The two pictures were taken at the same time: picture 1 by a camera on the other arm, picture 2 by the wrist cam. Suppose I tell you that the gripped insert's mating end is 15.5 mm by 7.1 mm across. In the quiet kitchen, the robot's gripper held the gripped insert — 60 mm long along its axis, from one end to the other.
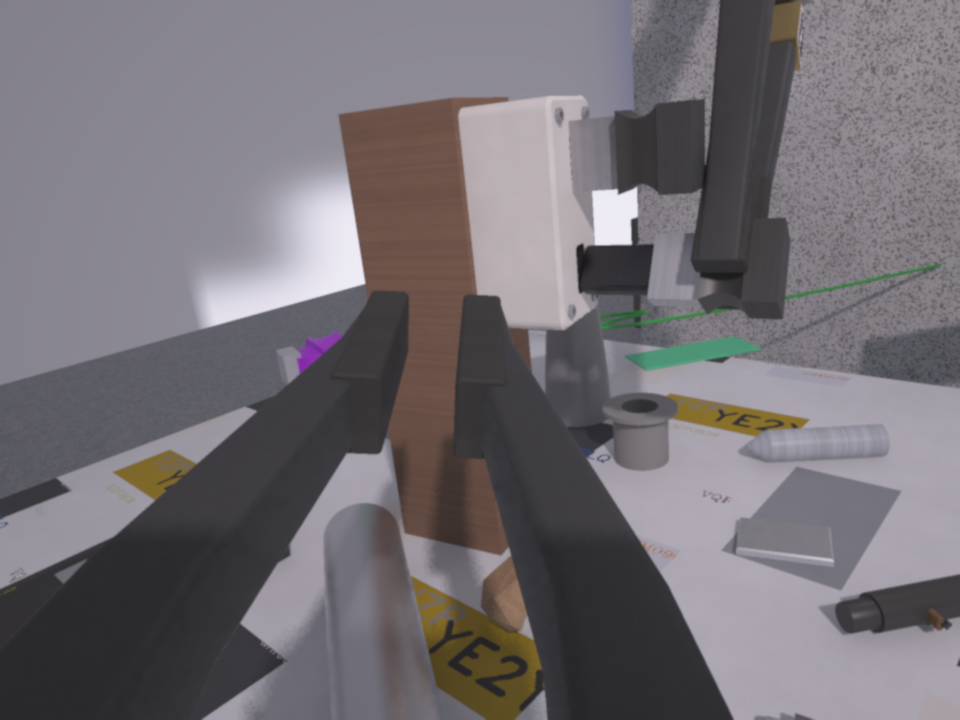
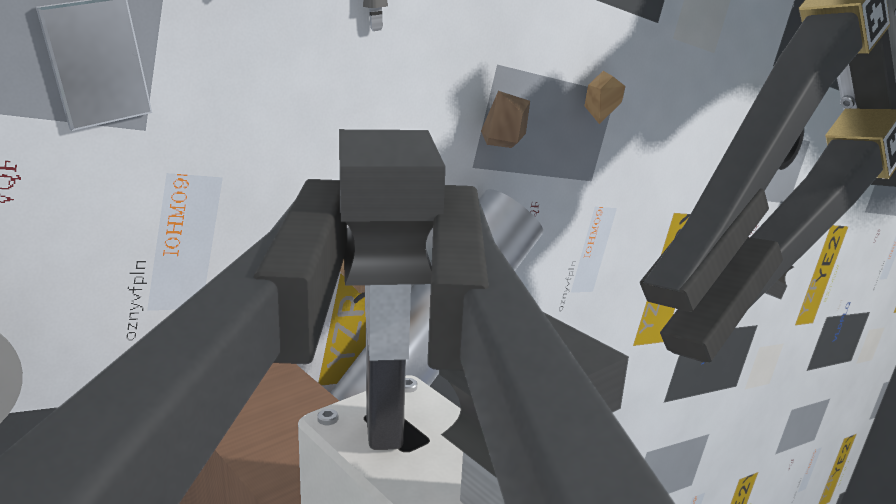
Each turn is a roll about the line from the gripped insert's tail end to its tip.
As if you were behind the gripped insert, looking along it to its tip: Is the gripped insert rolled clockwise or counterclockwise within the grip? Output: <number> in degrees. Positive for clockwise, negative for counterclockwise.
-8
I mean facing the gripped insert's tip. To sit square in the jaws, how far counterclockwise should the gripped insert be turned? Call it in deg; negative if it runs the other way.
8
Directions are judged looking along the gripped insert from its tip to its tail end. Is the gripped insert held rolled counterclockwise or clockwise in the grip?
clockwise
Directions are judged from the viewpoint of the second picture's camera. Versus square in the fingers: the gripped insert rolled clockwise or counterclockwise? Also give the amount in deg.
counterclockwise, 8 deg
